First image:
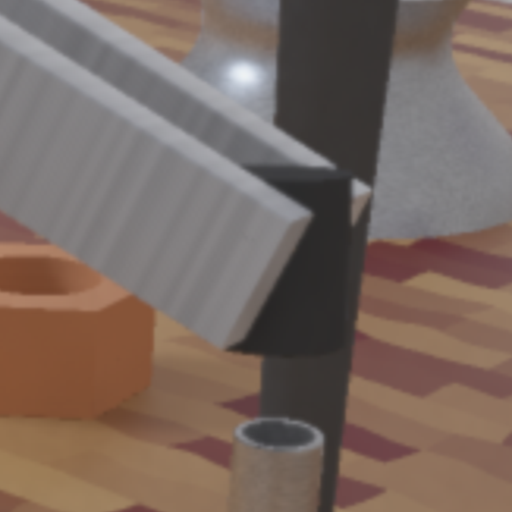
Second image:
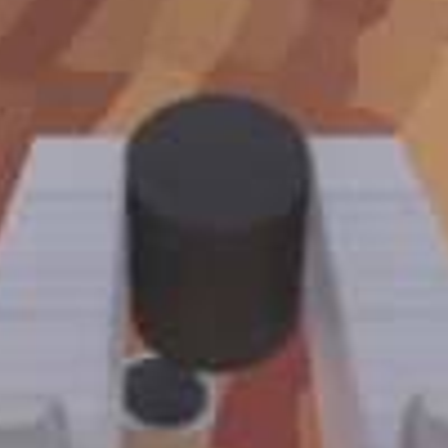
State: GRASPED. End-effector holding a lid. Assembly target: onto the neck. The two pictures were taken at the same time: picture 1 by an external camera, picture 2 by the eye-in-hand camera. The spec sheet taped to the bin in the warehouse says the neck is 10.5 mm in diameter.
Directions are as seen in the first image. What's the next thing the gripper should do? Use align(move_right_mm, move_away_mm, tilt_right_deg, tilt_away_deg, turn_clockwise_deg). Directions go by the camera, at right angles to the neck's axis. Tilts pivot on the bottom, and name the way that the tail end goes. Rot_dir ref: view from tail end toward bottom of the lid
align(0.8, 3.2, 3, -8, 0)
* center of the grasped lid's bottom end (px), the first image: x=279, y=345
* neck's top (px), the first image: x=278, y=434
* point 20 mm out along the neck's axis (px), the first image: x=293, y=265
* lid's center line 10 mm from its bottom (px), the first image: x=282, y=255
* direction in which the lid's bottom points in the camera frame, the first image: [-0.01, 0.95, 0.30]
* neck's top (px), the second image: x=162, y=391
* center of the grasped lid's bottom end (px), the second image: x=214, y=307
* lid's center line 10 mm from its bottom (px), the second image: x=216, y=233
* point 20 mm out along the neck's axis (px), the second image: x=189, y=238
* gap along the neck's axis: 11.7 mm
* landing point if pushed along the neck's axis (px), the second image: x=197, y=393
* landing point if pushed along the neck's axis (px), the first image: x=270, y=443
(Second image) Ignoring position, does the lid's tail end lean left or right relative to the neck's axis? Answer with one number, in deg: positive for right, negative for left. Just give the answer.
-6
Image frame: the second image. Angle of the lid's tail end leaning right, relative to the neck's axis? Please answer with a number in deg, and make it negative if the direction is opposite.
-6
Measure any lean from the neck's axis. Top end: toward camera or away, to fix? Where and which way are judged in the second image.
away
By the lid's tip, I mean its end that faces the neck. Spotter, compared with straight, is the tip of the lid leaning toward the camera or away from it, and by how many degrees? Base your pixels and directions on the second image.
Away from the camera, 6°
